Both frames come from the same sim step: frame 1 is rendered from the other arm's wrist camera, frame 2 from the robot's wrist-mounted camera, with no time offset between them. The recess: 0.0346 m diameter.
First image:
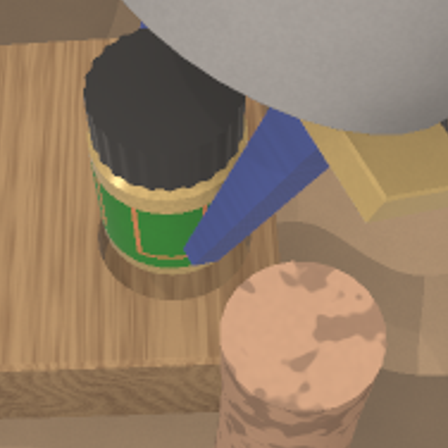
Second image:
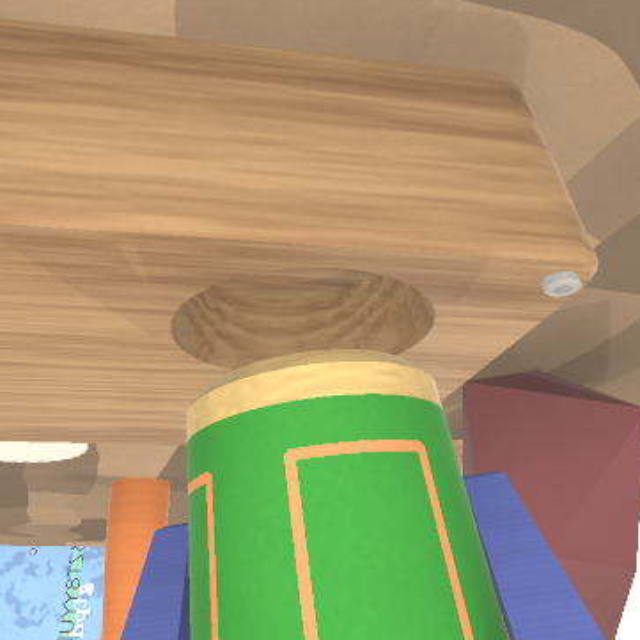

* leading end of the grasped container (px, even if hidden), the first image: [172, 216]
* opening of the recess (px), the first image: [174, 232]
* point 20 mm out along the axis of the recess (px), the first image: [171, 181]
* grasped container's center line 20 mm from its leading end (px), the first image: [169, 167]
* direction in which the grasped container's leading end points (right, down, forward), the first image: [-0.01, 0.41, 0.91]
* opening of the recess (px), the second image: [301, 330]
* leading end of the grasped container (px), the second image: [308, 389]
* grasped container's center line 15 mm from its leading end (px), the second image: [330, 536]
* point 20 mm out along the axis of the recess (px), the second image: [315, 510]
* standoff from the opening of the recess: 7.4 mm
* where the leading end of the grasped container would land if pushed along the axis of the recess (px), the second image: [303, 330]
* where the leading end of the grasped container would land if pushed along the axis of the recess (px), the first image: [173, 234]
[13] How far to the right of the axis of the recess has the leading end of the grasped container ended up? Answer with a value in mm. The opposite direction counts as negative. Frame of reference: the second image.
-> 0.3
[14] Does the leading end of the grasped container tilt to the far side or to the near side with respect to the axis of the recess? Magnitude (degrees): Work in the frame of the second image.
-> 0.9° to the near side
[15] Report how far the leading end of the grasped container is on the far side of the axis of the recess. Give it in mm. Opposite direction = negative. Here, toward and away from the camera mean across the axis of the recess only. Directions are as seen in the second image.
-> 0.2
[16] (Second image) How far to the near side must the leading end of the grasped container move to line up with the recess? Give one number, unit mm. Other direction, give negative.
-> 0.2
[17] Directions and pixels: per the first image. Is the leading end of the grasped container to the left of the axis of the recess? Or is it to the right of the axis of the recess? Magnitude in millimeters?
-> 0.1 mm left
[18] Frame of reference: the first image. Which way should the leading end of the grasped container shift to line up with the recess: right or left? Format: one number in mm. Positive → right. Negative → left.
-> 0.1
